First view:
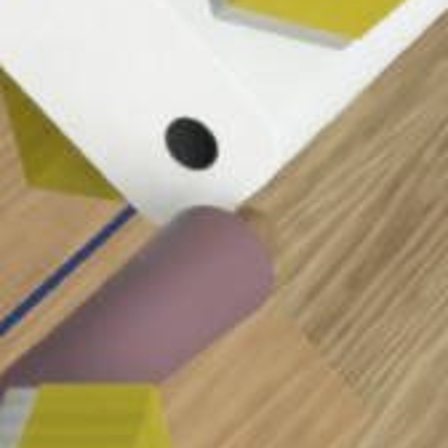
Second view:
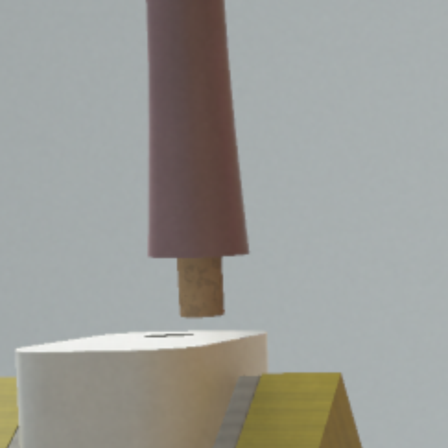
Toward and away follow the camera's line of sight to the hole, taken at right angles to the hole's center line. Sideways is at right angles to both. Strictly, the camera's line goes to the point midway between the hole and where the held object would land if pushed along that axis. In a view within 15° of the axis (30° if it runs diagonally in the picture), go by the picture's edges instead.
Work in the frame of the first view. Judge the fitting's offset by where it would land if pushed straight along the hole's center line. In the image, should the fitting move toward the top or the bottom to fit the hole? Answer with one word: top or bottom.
top
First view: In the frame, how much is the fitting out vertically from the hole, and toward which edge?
8.5 mm, toward the bottom edge
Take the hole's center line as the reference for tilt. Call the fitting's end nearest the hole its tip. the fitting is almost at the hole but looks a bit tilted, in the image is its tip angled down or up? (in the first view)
its tip is angled down.
